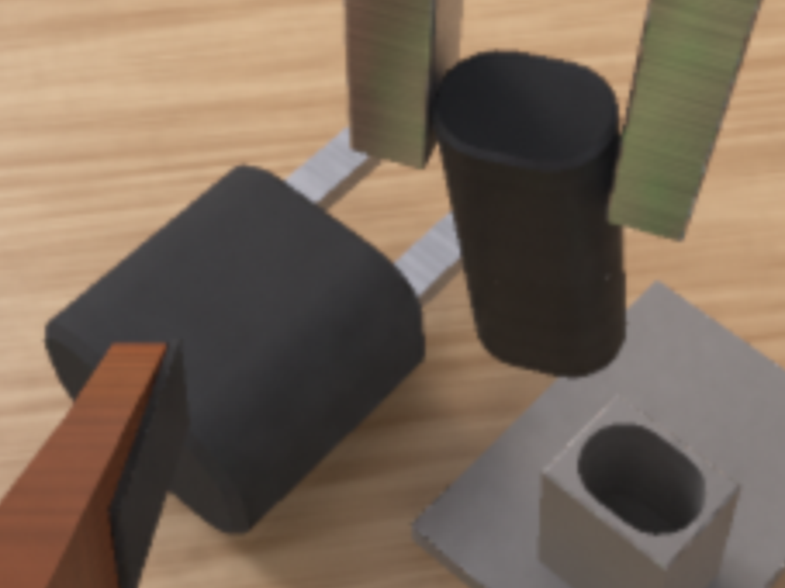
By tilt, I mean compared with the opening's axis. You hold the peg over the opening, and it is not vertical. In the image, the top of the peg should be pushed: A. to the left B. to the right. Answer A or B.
B

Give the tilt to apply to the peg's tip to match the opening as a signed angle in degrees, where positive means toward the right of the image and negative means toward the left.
-4.1°

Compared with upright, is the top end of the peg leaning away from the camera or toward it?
toward

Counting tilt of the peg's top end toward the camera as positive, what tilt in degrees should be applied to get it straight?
-5.4°

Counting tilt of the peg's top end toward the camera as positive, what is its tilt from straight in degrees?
5.4°

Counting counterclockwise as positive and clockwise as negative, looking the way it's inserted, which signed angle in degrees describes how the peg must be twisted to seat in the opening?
-24.7°

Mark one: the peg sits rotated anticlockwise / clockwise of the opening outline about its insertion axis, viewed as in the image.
anticlockwise

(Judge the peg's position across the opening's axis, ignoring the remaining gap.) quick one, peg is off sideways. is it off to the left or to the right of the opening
to the left
